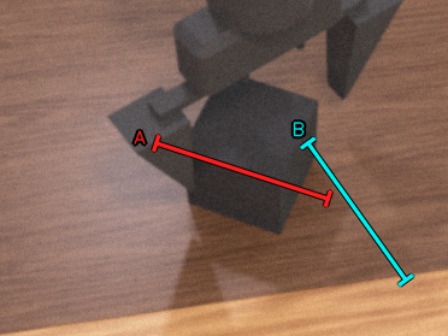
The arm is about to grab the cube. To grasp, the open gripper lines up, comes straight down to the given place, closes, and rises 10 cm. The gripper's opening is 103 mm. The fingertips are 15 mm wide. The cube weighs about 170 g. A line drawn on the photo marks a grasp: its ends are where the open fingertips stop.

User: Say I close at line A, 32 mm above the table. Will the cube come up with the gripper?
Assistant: Yes.
